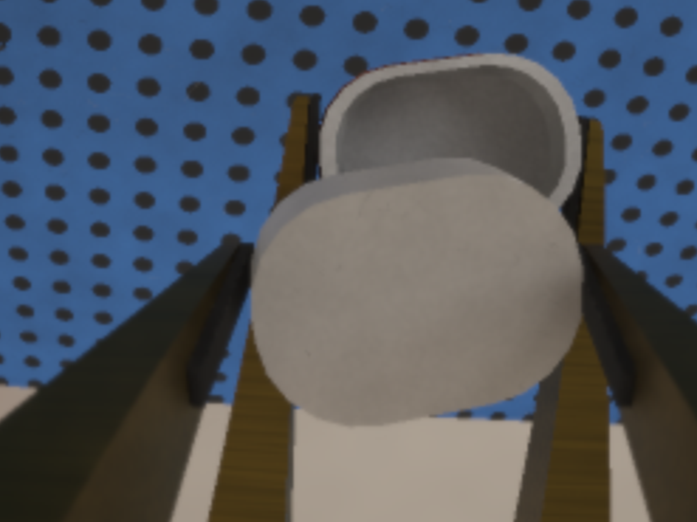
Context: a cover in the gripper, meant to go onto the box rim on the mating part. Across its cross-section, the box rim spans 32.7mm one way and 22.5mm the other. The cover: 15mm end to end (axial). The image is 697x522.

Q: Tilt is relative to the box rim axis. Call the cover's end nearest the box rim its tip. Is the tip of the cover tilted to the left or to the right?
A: The tip is tilted to the left.

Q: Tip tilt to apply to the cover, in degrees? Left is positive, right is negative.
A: -8°

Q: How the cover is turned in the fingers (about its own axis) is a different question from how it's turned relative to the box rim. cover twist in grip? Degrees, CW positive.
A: -8°

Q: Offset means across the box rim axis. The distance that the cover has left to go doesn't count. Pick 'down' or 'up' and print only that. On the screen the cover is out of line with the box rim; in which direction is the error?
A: down

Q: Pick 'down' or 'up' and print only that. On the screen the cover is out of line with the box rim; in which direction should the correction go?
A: up

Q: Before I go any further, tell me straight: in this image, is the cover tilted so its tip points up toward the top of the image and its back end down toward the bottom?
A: Yes

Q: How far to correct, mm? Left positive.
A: -6.3 mm
